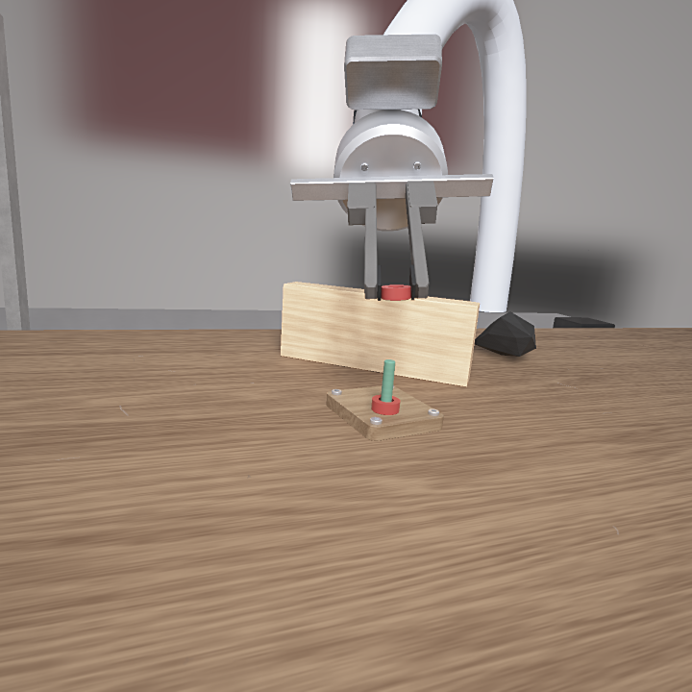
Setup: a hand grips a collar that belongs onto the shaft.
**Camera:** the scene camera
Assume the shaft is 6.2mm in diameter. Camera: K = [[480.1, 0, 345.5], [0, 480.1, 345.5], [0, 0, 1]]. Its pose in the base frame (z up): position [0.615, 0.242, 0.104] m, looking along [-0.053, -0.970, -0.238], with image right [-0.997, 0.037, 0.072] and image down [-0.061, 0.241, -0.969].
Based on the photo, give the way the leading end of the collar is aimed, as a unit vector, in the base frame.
[-0.09, 0.01, -1.00]
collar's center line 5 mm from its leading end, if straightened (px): [396, 289]
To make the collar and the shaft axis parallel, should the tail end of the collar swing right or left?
right
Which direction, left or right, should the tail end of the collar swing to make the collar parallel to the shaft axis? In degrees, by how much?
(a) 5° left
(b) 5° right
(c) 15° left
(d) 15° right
b
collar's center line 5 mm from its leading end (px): [395, 289]
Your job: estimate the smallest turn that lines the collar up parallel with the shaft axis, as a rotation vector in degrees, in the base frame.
[0, -5, 0]
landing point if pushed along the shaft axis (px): [389, 359]
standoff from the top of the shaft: 33.5 mm
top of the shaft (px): [389, 360]
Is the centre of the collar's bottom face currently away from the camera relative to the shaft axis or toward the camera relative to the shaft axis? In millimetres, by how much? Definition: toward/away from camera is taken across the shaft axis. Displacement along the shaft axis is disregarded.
away, 1.7 mm
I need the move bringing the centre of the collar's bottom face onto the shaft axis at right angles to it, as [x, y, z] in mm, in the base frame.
[0.2, 1.7, 0.0]
